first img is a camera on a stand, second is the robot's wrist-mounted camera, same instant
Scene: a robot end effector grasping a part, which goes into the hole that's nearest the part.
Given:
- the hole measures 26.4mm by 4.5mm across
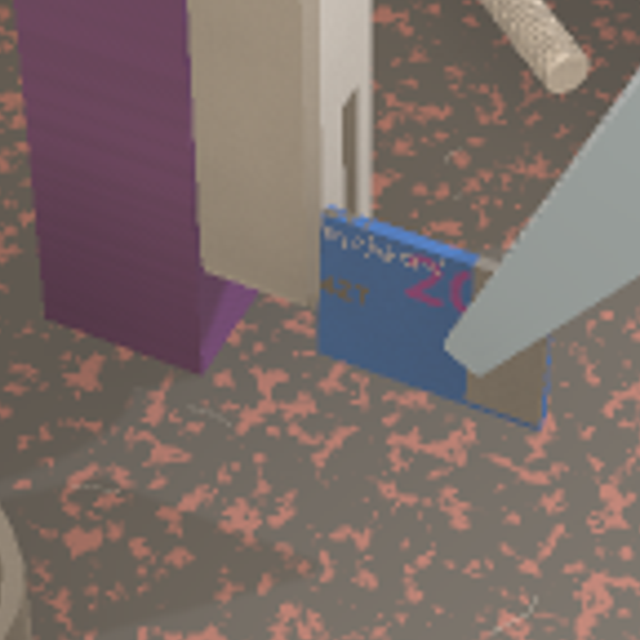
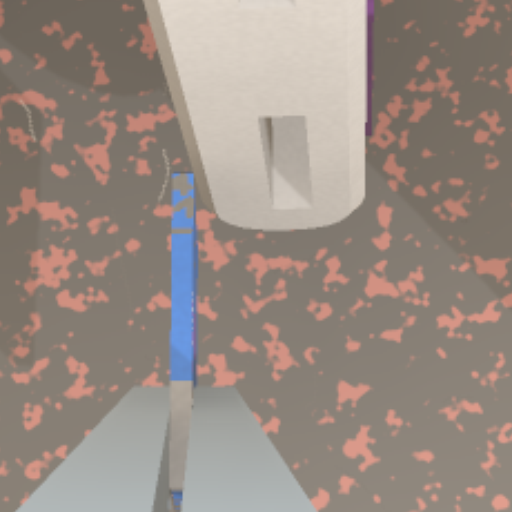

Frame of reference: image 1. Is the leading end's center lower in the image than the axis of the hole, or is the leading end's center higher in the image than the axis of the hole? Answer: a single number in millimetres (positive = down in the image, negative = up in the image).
14.7
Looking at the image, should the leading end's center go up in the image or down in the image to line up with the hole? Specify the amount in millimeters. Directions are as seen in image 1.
Up, 14.7 mm
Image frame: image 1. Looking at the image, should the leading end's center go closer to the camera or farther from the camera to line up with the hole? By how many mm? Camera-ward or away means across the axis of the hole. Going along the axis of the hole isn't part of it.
Farther, 0.5 mm
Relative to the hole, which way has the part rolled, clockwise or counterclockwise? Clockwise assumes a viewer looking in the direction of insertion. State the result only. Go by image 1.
Clockwise
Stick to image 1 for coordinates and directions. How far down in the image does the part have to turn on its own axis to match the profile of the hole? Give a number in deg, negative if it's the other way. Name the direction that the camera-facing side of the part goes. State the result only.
5
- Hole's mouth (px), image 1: [350, 169]
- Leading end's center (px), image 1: [322, 279]
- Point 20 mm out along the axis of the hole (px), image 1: [490, 215]
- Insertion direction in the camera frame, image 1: [-0.90, -0.25, 0.35]
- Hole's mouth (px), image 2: [287, 166]
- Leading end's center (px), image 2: [185, 210]
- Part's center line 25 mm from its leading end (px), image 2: [184, 440]
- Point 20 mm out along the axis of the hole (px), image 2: [289, 358]
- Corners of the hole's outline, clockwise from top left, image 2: [257, 117], [305, 115], [313, 208], [272, 209]
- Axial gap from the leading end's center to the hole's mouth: 1.2 mm
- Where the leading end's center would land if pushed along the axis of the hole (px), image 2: [186, 200]
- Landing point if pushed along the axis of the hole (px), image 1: [313, 276]
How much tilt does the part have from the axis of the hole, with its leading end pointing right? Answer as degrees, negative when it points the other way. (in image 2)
0
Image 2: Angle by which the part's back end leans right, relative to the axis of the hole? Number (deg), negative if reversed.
0
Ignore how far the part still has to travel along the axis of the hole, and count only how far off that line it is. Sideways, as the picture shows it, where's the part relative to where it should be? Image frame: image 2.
Too far left
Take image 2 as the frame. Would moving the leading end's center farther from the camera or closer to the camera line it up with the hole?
Closer
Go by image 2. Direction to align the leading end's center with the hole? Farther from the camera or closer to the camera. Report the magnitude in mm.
Closer, 10.2 mm
